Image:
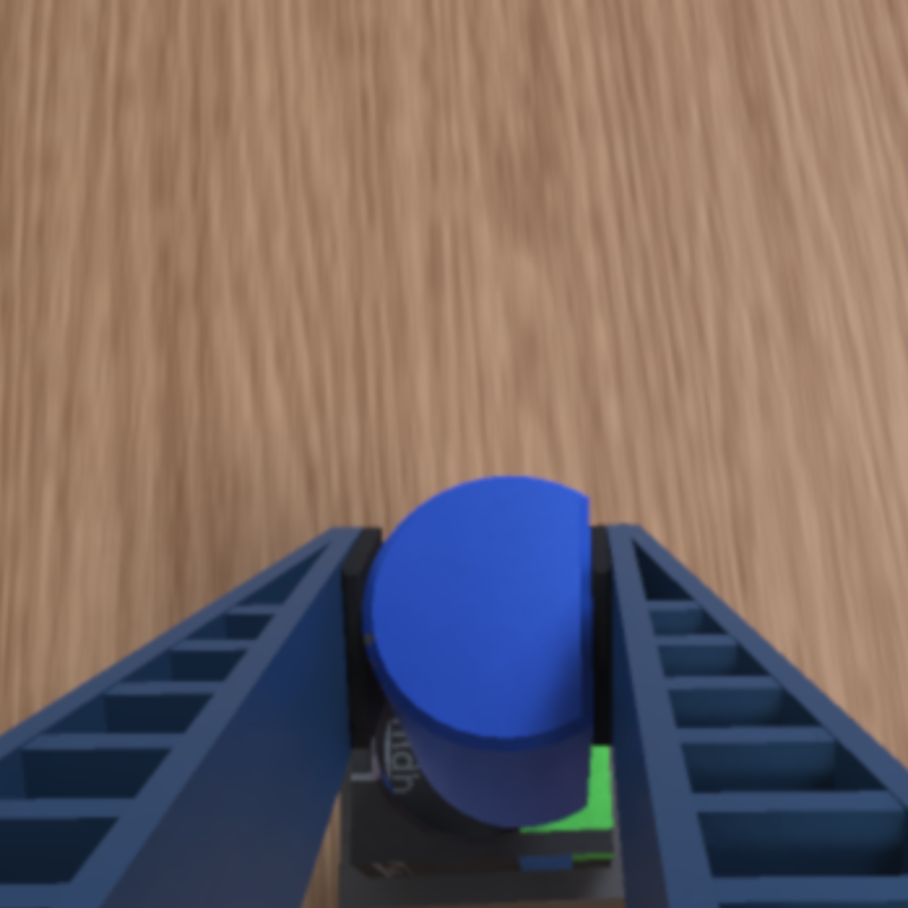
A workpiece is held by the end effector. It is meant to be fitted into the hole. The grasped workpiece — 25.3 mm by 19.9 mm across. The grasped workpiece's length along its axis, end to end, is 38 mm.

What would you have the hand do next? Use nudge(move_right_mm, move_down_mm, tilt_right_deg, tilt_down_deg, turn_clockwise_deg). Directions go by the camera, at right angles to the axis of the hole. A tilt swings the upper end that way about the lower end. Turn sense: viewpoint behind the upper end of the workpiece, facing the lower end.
nudge(-5.5, -0.8, 0, 2, -2)

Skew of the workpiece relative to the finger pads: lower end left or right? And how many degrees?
0°

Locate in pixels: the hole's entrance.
(479, 728)

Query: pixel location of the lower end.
(522, 716)

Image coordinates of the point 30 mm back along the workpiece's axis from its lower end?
(511, 633)

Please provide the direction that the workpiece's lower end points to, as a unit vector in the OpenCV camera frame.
[0.01, 0.38, 0.93]

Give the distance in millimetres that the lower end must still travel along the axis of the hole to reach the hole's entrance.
Unclear from nearly end-on: about 0 to 16 mm. A side view would settle it.

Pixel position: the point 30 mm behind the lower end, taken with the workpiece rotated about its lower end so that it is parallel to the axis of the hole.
(510, 643)

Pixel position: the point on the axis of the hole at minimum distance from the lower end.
(473, 709)

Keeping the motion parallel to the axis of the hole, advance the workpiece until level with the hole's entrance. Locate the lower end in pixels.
(525, 734)
